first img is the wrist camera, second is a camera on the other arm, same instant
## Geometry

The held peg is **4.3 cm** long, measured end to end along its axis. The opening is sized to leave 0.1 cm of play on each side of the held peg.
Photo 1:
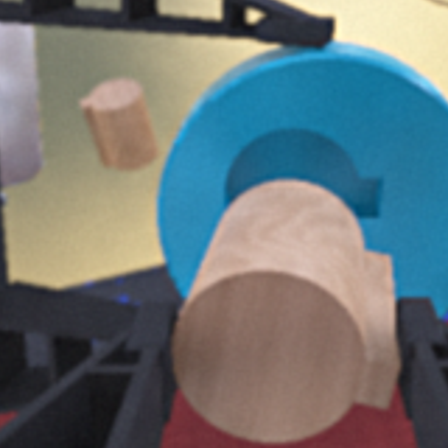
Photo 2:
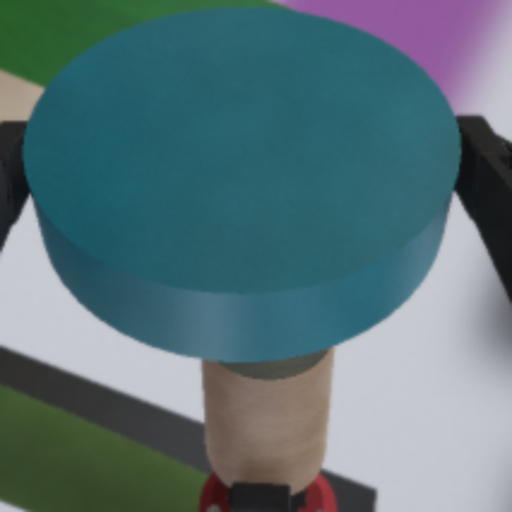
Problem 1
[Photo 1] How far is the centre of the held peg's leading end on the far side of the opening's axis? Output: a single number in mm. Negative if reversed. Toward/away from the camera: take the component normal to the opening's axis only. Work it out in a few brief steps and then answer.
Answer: Photo 1: leading end at (289, 252), opening at (292, 195)
Photo 2: leading end at (267, 320), opening at (275, 216)
Let g be the gap along the axis, d the offset away from photo 1's camera, and s the offset to the right in photo 1
s ≈ -1.2 mm
In photo 1 it looks 11.1 mm out along the axis: 0.32 g + 0.95 d + 0.01 s = 11.1
In photo 2 it looks 21.9 mm out along the axis: 0.68 g - 0.01 d - 0.73 s = 21.9
Solving: g = 30.9 mm, d = 1.3 mm
So: 1.3

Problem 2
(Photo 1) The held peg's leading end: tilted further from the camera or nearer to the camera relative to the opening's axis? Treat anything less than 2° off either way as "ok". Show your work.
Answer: If it were straight, the held peg would be seen about 23° from end-on
It's seen about 23° from end-on
Its back end leans 23 - 23 = 0°
So: ok

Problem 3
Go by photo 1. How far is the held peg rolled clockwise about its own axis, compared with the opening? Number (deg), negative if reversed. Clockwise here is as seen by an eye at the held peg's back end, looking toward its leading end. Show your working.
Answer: Across its leading end, its midline runs from (204, 233) to (373, 270)
Matched to the opening, that would run from (203, 246) to (376, 258)
So it's rolled about 9° clockwise
So: 9

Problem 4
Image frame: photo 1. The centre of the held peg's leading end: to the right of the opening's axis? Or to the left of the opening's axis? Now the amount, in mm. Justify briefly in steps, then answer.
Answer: Leading end at (289, 252), opening at (292, 195)
Gap along the axis ≈ 30.8 mm
Pushed straight in, it lands at (287, 200)
Its miss has a component of 5.2 px to the left
Scale that way ≈ 4.35 px/mm
Offset = 5.2 / 4.35 = 1.2 mm
So: 1.2 mm left

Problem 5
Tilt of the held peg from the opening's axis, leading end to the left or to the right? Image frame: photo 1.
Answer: Right

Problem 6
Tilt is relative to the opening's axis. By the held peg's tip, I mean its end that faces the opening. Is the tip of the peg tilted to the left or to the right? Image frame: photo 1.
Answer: The tip is tilted to the right.
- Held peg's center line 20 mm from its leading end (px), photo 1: (280, 294)
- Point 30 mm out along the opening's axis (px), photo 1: (294, 244)
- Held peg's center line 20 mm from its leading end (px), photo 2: (266, 379)
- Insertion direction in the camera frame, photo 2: [-0.02, -0.79, -0.61]
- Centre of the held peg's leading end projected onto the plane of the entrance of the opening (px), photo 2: (269, 220)
